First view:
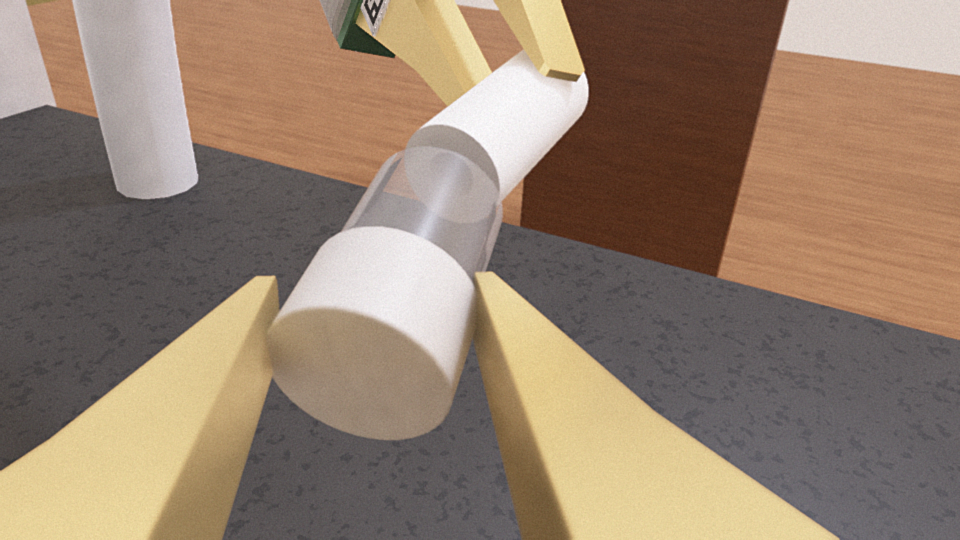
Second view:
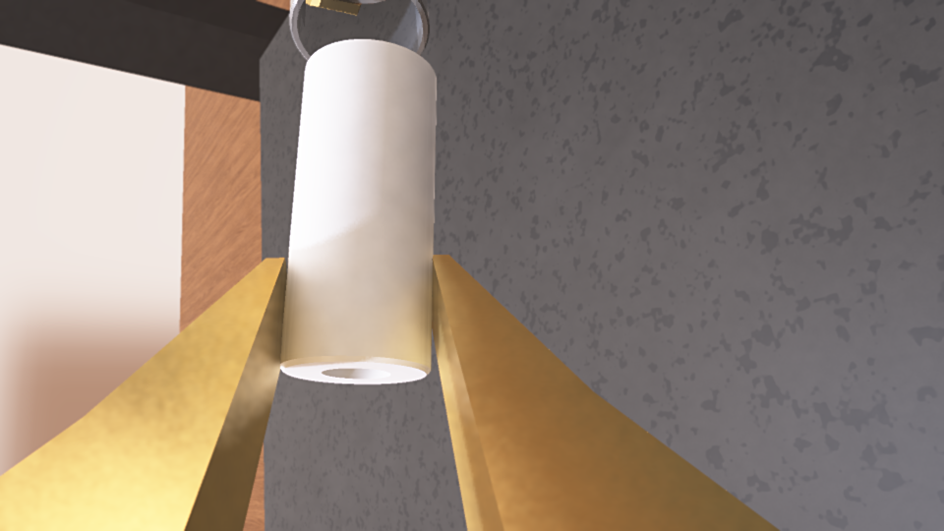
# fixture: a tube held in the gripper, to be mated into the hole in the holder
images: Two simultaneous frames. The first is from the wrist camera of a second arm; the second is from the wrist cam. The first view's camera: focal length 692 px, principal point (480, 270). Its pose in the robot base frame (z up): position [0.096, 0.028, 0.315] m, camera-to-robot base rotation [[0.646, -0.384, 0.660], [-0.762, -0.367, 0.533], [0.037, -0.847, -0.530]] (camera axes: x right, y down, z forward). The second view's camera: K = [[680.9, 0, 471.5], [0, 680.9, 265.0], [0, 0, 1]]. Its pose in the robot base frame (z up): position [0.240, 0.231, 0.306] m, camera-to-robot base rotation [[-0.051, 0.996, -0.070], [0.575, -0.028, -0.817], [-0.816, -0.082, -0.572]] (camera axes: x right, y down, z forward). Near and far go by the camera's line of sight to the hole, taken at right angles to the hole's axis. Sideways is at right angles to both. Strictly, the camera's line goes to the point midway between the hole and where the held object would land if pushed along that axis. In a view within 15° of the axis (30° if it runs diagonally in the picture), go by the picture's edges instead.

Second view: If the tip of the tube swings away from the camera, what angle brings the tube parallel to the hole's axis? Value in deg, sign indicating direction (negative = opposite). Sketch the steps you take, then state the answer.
If it were straight, the tube would be seen about 43° from end-on
It's seen about 57° from end-on
Its tail end leans 57 - 43 = 14° further from the camera, so its tip points nearer to the camera
So: 14
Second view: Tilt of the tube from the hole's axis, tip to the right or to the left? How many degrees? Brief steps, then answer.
Tip at (372, 79)
50 mm back along its center line: (357, 349)
If it were straight, that would be at (377, 322)
The difference has a component of 20.8 px to the left
At about 6.65 px/mm, that's 20.8 / 6.65 = 3.1 mm
Its tail end leans asin(3.1 / 50) = 4° that way, so its tip points to the right
So: Right, 4°
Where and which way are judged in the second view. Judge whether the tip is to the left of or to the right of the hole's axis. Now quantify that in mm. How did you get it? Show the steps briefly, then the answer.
Tip at (372, 79), hole at (360, 31)
Gap along the axis ≈ 13.2 mm
Pushed straight in, it lands at (370, 31)
Its miss has a component of 10.2 px to the right
Scale that way ≈ 5.25 px/mm
Offset = 10.2 / 5.25 = 1.9 mm
So: Right, 1.9 mm
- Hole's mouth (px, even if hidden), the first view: (437, 203)
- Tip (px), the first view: (450, 175)
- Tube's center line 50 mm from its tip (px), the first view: (541, 92)
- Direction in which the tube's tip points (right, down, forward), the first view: [-0.46, 0.54, -0.71]
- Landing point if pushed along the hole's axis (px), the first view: (434, 210)
